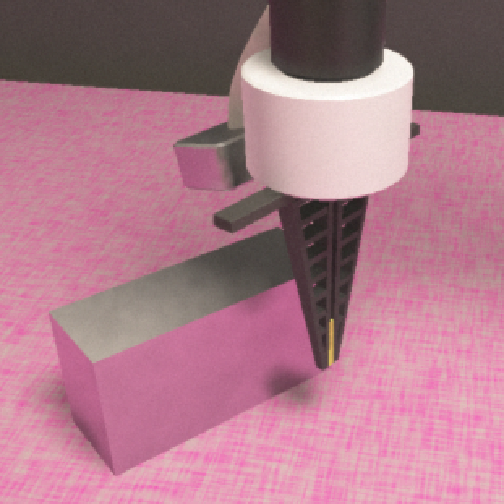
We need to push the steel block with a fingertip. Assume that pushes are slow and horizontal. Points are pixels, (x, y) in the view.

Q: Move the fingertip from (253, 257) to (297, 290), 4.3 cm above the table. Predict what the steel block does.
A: It slides, and turns clockwise by about 20° (seen from above).
